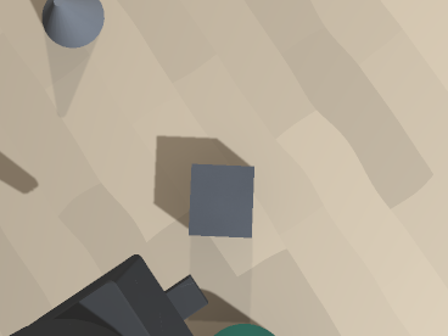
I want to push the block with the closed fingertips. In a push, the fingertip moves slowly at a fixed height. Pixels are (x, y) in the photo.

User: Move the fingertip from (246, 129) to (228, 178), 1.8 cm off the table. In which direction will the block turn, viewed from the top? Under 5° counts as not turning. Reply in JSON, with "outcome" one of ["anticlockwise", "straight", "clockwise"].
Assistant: {"outcome": "straight"}
